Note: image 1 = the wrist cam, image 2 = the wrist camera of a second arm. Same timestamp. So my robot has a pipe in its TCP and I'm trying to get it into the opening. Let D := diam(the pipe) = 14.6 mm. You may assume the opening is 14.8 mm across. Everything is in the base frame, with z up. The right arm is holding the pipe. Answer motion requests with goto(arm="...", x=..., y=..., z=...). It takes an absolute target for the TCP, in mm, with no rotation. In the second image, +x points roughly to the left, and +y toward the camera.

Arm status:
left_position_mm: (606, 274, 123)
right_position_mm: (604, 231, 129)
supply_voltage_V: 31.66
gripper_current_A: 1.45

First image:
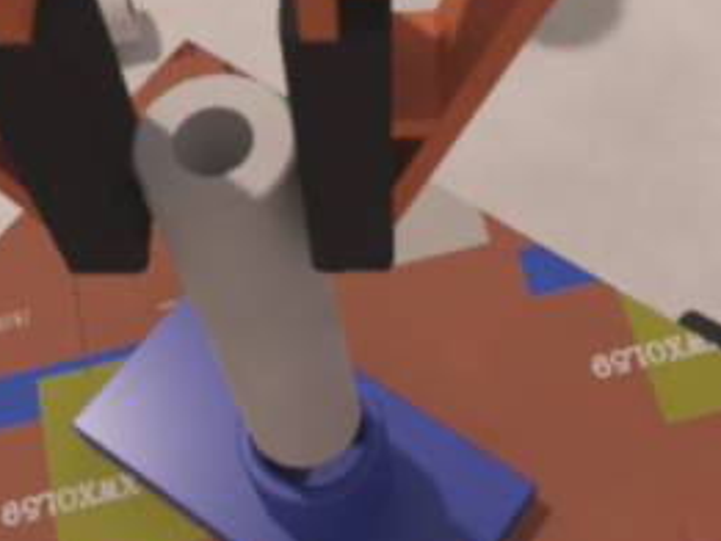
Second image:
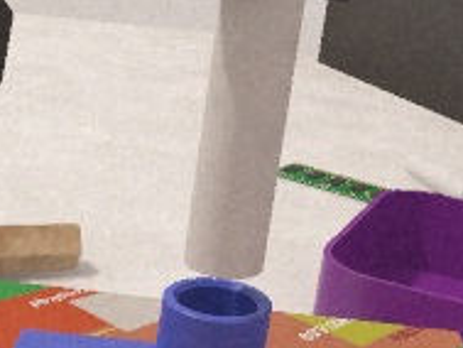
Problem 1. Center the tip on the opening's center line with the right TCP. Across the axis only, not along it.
goto(arm="right", x=604, y=231, z=129)
